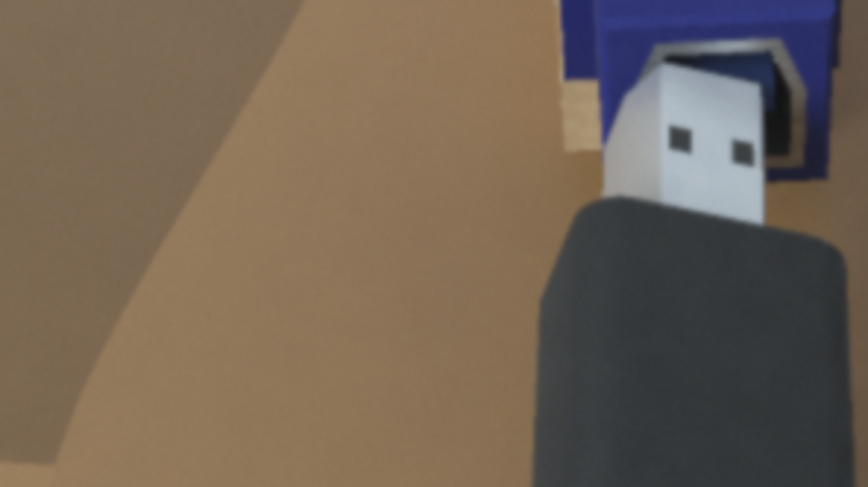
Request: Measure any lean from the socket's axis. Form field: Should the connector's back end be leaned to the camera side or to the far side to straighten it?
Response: The back end should be leaned 6° to the camera side.
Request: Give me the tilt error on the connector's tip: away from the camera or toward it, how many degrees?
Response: Toward the camera, 6°
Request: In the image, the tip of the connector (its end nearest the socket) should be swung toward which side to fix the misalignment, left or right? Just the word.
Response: left
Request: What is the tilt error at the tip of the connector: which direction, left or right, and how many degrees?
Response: Right, 4°
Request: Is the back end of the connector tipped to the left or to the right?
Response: left
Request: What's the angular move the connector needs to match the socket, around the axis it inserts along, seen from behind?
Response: 17 degrees counterclockwise
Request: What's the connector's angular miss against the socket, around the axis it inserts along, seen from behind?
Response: 17 degrees clockwise
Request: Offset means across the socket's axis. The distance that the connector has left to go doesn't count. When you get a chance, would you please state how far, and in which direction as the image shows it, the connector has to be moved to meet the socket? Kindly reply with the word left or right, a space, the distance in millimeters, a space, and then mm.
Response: right 1.5 mm
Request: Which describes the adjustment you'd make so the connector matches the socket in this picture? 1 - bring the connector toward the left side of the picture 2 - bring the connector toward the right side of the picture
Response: 2
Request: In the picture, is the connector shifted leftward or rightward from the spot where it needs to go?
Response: It's shifted leftward.
